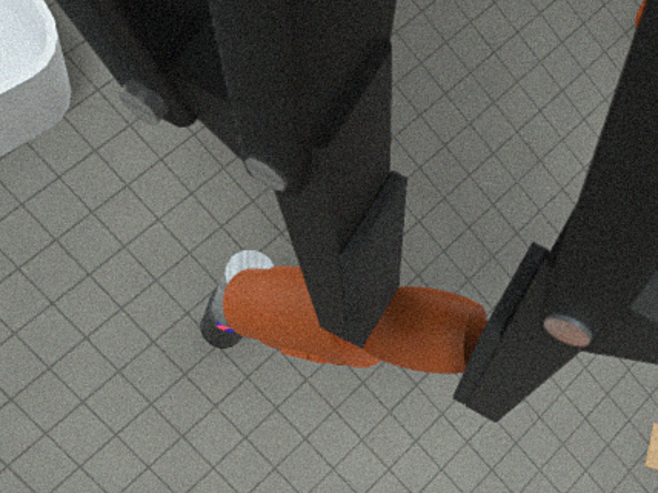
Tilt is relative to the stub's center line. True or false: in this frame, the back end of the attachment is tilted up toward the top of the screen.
False

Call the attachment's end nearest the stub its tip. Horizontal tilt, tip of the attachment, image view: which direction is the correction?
Right

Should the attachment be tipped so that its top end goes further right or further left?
left

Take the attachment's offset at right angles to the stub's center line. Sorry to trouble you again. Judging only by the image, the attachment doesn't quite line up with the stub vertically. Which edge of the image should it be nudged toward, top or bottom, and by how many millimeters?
Top, 8 mm

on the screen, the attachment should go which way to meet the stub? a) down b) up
b
